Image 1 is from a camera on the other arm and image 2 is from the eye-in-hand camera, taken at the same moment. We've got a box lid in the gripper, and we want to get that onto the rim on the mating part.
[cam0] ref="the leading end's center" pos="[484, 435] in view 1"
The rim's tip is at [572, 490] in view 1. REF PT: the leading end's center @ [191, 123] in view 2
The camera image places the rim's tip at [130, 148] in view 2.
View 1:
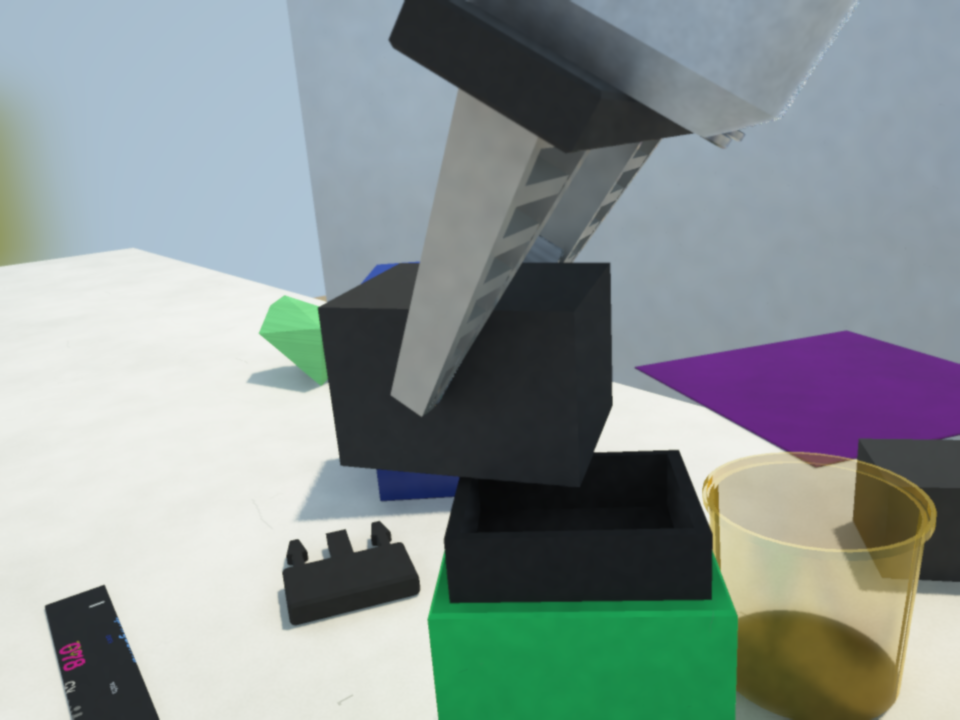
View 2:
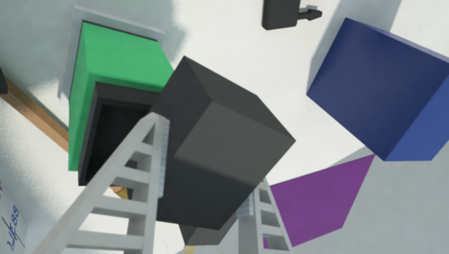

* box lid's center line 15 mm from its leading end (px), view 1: [478, 359]
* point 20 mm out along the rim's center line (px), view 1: [567, 373]
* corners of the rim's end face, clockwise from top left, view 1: [464, 456], [679, 449], [712, 533], [443, 539]
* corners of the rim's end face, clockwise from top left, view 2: [97, 96], [184, 109], [155, 186], [78, 186]
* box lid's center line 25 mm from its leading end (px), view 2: [212, 168]
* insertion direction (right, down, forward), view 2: [-0.38, -0.57, 0.73]
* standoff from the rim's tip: 2.6 mm
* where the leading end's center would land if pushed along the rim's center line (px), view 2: [189, 119]
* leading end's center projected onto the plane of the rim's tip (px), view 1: [485, 448]

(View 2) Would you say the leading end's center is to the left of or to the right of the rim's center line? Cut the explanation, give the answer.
right

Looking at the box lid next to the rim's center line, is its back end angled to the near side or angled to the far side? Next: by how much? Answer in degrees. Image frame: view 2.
near side, 0.9 deg

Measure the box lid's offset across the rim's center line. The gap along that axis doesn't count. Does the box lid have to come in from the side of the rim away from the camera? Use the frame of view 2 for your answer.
No

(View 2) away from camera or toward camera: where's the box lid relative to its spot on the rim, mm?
toward camera, 3.7 mm

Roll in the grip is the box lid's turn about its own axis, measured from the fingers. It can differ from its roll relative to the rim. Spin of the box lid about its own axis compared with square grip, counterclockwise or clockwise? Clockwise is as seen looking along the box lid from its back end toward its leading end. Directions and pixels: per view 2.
counterclockwise

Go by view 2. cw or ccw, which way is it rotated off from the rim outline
cw

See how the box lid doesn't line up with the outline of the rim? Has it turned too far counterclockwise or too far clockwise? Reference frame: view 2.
clockwise

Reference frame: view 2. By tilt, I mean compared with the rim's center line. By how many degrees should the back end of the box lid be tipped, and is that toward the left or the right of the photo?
2.0°, toward the right.

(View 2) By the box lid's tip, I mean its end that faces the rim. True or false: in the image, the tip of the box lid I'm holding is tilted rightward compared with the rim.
True
